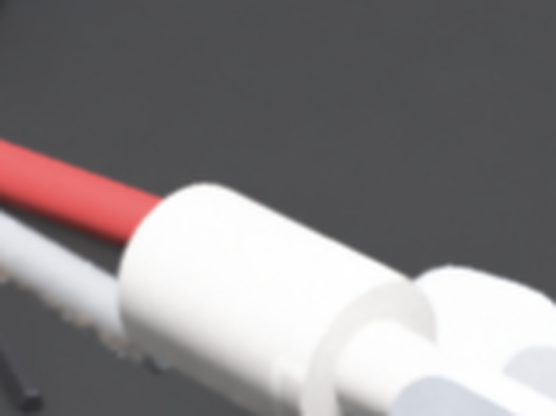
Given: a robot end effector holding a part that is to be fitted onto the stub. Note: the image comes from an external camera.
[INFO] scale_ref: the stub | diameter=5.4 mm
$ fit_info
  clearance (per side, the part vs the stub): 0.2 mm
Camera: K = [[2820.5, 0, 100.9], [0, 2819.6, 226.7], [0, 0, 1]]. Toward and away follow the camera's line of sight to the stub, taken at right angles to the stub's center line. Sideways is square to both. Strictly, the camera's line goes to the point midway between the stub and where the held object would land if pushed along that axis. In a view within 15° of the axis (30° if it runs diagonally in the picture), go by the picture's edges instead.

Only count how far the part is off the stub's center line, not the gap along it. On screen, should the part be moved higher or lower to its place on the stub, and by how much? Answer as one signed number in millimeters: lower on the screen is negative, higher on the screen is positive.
-6 mm

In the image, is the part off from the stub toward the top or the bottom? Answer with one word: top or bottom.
top

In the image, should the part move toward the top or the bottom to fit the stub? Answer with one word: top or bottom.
bottom

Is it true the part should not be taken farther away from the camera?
No

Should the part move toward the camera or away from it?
away

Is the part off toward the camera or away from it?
toward

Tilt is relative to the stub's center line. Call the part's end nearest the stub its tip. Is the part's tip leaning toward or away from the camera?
It's leaning toward the camera.

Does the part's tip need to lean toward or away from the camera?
It needs to lean away from the camera.

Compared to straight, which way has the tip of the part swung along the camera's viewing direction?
Toward the camera
